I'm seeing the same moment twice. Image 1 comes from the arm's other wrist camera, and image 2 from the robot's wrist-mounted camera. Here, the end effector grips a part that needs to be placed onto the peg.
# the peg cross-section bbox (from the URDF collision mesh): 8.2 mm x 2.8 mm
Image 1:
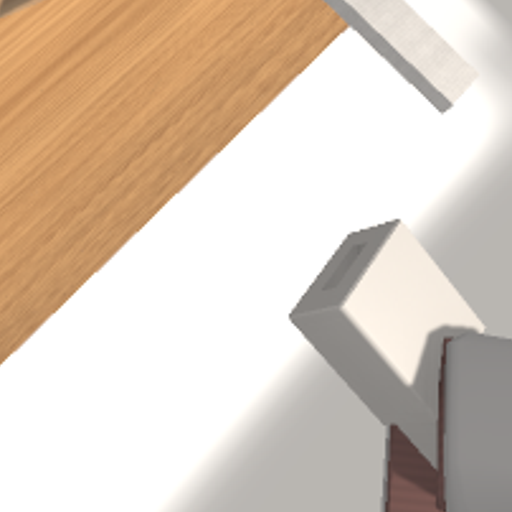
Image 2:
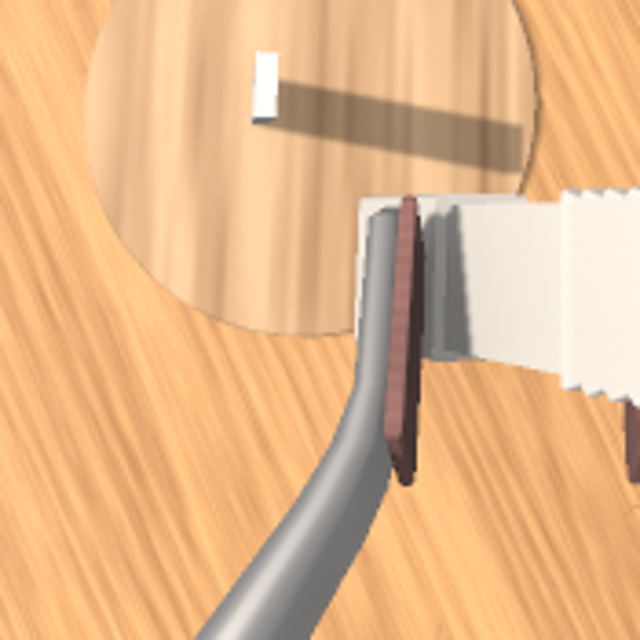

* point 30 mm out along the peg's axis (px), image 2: (271, 71)
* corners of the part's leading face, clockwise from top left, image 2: (358, 196), (443, 197), (439, 339), (352, 344)
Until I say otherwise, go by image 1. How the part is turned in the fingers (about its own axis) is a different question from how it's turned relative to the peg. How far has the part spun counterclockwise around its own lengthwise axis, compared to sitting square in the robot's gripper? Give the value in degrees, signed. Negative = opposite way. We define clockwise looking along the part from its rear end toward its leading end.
0
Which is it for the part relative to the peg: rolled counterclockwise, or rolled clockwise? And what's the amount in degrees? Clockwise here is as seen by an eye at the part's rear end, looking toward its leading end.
1° clockwise
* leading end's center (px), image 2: (399, 268)
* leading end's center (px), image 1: (344, 266)
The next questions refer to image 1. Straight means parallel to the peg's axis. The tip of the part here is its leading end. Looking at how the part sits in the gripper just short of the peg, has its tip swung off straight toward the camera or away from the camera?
Its tip has swung 15° toward the camera.
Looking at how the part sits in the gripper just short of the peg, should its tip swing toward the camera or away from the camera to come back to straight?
Its tip should swing 15° away from the camera.
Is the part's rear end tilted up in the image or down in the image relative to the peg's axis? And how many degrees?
9° down
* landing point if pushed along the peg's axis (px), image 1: (320, 244)
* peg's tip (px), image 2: (266, 84)
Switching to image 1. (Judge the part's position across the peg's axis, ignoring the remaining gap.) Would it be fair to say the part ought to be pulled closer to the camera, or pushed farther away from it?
pushed
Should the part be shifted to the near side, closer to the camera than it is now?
No
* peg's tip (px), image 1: (461, 94)
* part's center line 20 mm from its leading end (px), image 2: (475, 274)
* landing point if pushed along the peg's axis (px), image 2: (395, 264)
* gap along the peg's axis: 4.4 mm
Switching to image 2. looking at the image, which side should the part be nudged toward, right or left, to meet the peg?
left
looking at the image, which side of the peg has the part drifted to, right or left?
right
